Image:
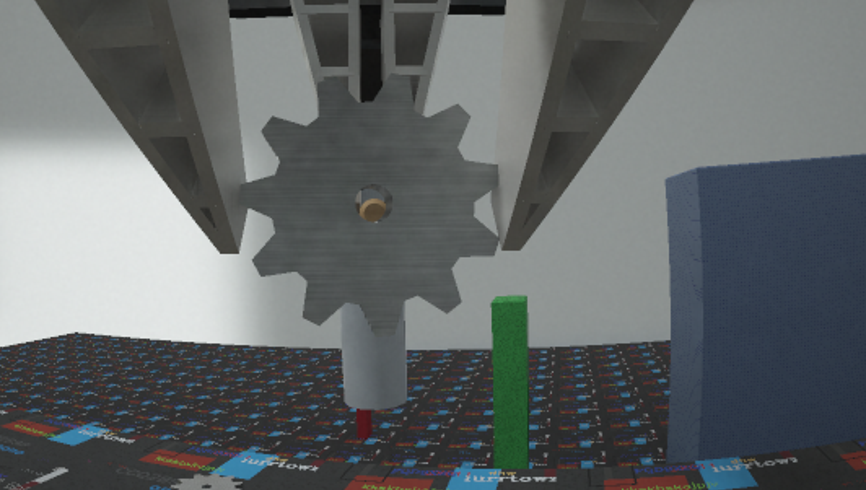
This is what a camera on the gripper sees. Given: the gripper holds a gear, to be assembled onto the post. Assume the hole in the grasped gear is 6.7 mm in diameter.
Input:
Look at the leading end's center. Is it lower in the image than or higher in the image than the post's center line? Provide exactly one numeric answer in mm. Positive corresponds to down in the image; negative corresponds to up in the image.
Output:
-1.4
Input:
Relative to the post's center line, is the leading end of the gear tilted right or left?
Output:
Left
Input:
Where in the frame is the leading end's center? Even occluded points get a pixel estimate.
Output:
(368, 205)
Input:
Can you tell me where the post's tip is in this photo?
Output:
(374, 213)
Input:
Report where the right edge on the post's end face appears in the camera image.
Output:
(384, 213)
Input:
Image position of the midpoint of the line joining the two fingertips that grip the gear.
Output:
(370, 226)
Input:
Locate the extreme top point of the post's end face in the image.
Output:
(374, 203)
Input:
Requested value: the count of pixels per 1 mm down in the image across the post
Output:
5.0
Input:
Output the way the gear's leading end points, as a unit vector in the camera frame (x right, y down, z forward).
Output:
[-0.07, 0.09, 0.99]
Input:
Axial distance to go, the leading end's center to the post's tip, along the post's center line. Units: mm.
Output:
Can't tell exactly when looking along the axis: about 0 to 9 mm. A look from the side would help.
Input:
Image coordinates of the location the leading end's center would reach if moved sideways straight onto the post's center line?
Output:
(374, 213)
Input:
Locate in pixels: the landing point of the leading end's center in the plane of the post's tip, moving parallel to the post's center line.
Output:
(368, 206)
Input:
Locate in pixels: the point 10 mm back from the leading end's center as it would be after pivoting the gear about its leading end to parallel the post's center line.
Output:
(368, 203)
